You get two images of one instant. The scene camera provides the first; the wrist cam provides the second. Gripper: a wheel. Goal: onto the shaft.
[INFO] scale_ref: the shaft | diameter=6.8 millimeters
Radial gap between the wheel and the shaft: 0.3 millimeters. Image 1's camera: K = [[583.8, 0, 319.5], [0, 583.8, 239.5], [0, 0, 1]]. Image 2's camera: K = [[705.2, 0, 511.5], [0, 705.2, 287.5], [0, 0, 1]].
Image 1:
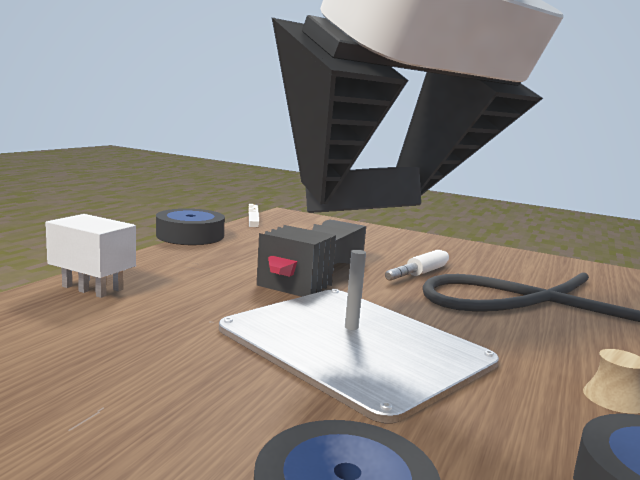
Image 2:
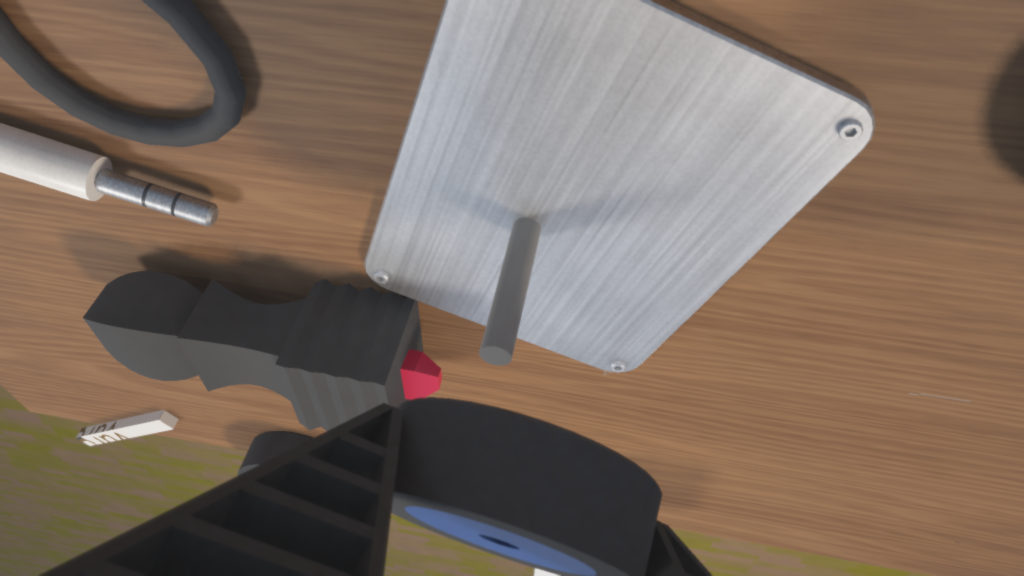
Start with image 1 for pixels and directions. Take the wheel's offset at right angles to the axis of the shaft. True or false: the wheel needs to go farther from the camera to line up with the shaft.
True
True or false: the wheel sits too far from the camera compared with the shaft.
False
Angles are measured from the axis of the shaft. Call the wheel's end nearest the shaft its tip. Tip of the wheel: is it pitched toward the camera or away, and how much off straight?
Toward, 11.1°
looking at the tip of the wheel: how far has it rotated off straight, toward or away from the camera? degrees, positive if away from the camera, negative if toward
-11.1°
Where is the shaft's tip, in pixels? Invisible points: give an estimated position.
(358, 251)
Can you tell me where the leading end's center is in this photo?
(364, 209)
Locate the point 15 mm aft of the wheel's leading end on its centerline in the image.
(361, 174)
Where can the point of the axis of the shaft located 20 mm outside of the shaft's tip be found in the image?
(362, 208)
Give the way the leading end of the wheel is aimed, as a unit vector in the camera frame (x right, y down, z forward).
[0.07, 1.00, 0.05]
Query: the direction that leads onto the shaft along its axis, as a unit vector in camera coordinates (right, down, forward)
[-0.07, 0.96, 0.25]
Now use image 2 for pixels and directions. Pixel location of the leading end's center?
(526, 453)
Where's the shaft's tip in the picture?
(495, 356)
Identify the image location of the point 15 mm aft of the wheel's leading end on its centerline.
(500, 538)
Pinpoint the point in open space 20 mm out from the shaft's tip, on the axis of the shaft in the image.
(473, 444)
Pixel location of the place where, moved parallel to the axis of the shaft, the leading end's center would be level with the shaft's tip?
(545, 352)
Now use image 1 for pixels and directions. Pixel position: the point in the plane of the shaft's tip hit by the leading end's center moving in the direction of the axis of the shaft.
(359, 258)
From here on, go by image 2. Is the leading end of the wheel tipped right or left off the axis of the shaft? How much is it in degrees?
right, 5.7°
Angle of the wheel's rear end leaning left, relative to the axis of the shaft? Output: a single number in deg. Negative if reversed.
5.7
